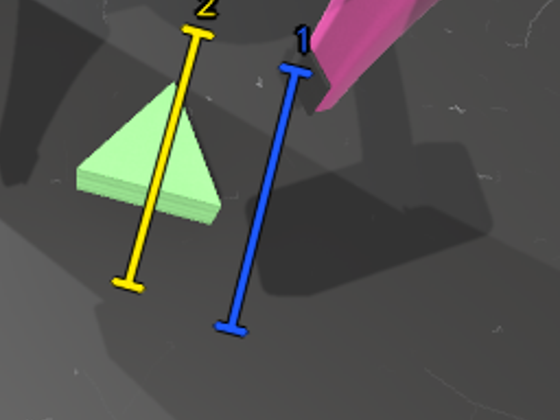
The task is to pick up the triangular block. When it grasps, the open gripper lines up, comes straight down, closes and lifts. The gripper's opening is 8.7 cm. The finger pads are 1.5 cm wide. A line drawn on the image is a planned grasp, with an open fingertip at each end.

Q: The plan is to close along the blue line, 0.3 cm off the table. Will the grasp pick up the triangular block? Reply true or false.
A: false
